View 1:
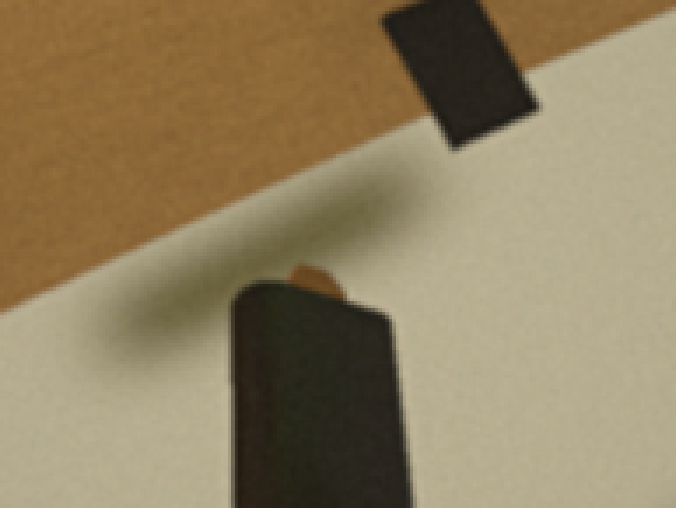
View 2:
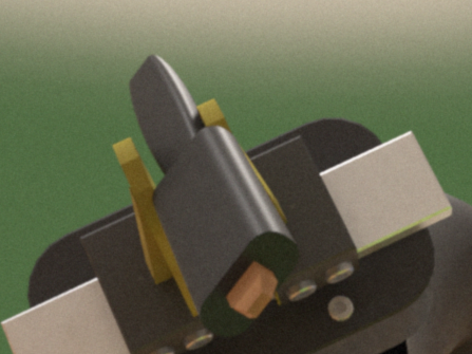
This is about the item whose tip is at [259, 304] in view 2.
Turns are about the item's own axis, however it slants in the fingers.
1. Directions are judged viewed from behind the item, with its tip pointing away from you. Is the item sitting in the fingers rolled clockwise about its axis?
Yes
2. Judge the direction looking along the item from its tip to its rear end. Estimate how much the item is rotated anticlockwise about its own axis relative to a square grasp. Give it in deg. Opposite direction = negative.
31
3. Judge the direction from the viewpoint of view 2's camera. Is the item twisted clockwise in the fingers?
No
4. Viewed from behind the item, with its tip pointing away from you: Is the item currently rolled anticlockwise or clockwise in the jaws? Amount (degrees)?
Clockwise, 31°
